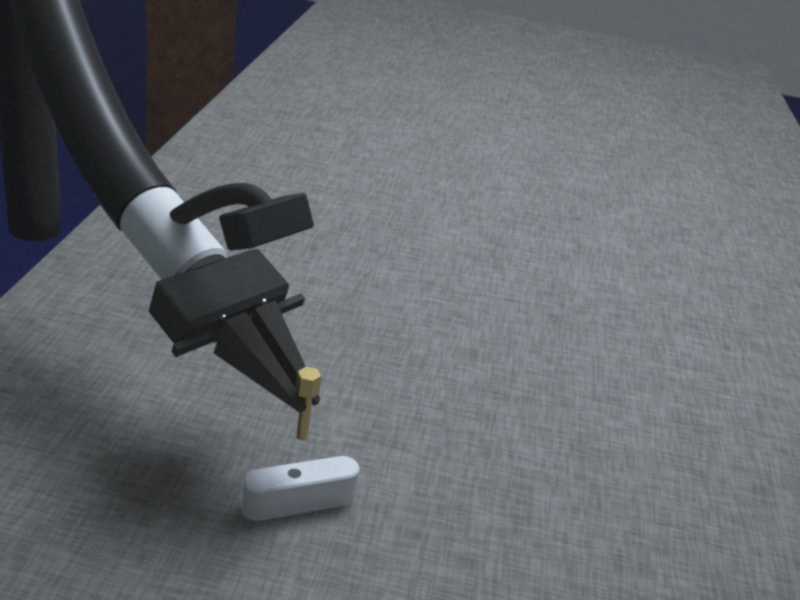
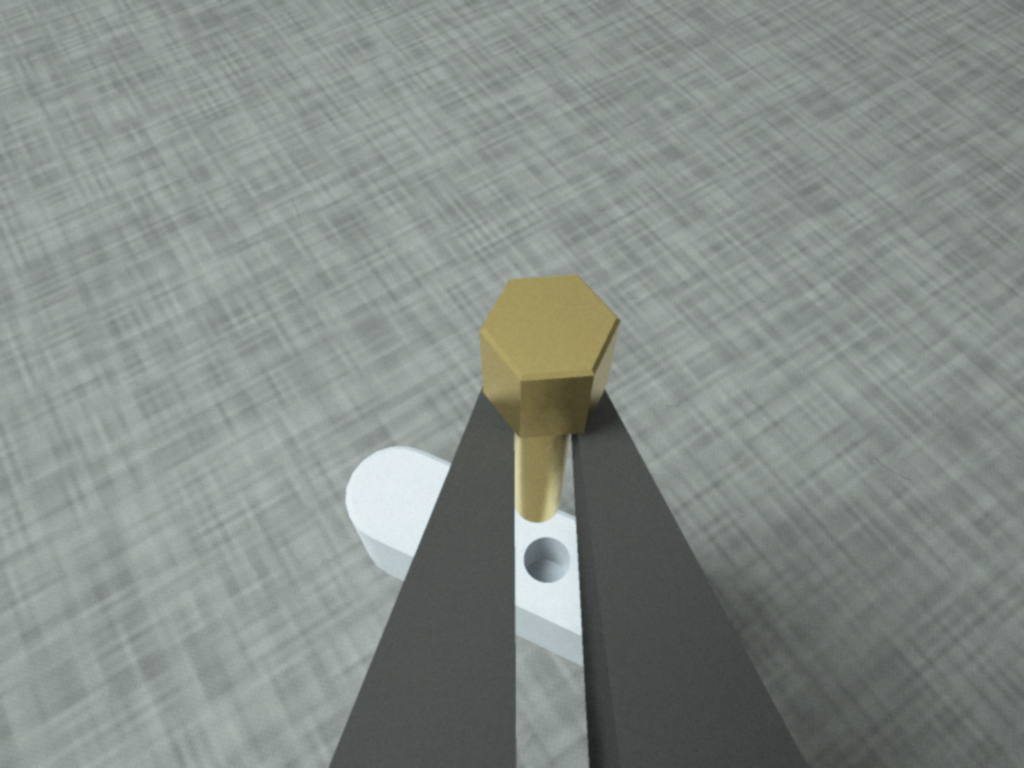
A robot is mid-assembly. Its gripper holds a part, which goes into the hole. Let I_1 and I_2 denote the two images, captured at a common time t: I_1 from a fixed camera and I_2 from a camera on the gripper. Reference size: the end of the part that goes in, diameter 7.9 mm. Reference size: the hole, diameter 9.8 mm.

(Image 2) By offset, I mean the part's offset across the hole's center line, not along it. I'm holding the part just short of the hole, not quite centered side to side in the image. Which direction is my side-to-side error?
Leftward.

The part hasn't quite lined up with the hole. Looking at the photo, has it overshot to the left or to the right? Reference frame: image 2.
It has overshot to the left.

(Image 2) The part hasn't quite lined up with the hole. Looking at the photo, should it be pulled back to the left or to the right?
It should be pulled back to the right.
